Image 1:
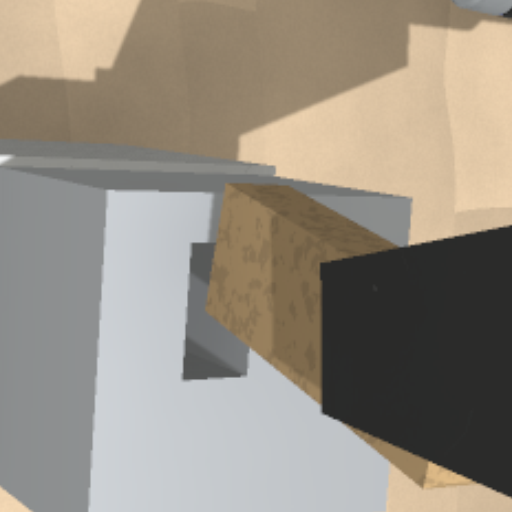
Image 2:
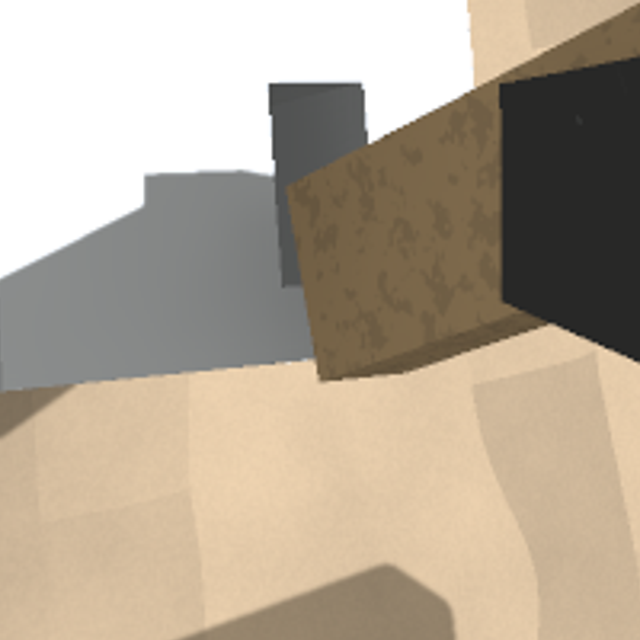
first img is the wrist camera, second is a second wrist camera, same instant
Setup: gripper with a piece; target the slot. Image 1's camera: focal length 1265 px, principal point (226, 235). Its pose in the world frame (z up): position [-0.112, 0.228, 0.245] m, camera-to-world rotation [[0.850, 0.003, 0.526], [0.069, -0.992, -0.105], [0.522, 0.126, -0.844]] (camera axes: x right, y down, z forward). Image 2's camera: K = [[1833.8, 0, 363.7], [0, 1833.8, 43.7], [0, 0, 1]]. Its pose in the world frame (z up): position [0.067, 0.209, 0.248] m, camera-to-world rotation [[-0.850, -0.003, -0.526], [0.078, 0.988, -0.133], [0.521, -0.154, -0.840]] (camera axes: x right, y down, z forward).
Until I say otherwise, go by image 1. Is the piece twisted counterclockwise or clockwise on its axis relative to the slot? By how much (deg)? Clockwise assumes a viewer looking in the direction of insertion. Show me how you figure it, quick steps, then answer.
Across its tip, its midline runs from (233, 301) to (252, 188)
Matched to the slot, that would run from (233, 301) to (252, 188)
So it's rolled about 0°
Final answer: 0 degrees
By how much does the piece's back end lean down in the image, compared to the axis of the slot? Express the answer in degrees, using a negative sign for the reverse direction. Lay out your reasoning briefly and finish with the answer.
Tip at (243, 245)
10 mm back along its center line: (278, 270)
If it were straight, that would be at (284, 256)
The difference has a component of 14.8 px down in the image
At about 7.78 px/mm, that's 14.8 / 7.78 = 1.9 mm
Its back end leans asin(1.9 / 10) = 11° that way, so its tip points up in the image
Final answer: +11
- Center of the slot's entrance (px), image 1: (219, 310)
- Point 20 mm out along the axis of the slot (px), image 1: (303, 339)
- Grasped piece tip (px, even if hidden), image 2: (339, 282)
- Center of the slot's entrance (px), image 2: (323, 182)
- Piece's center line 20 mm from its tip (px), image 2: (470, 227)
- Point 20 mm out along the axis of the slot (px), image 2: (441, 160)
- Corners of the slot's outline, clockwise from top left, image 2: (267, 82), (363, 81), (379, 279), (281, 287)
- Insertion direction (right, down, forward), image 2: [-0.52, 0.15, 0.84]
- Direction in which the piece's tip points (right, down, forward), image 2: [-0.55, 0.33, 0.77]
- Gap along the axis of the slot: 3.2 mm
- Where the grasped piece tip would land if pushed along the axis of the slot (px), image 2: (322, 284)
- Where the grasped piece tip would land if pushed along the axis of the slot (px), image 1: (230, 242)
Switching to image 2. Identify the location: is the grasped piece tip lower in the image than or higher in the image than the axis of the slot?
Lower
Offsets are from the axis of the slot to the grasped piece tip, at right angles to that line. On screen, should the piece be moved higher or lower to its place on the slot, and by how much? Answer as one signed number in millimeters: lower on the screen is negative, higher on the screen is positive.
+9.4 mm
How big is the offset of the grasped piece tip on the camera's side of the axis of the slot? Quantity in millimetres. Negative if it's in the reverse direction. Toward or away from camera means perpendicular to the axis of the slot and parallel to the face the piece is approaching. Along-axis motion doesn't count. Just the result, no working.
+1.6
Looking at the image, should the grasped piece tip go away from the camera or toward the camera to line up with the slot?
Away
